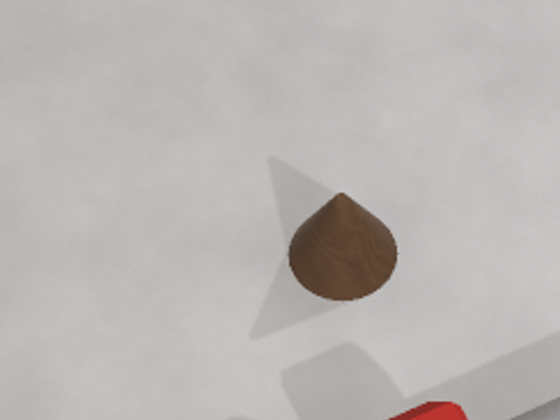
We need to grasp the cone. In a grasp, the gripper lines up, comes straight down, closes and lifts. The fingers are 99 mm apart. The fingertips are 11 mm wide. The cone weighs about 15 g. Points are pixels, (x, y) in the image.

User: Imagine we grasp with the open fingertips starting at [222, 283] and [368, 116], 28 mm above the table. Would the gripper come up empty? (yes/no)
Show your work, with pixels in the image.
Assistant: Way in: clear.
Between the pads: nothing. They close 6 mm to the side of it.
Answer: yes
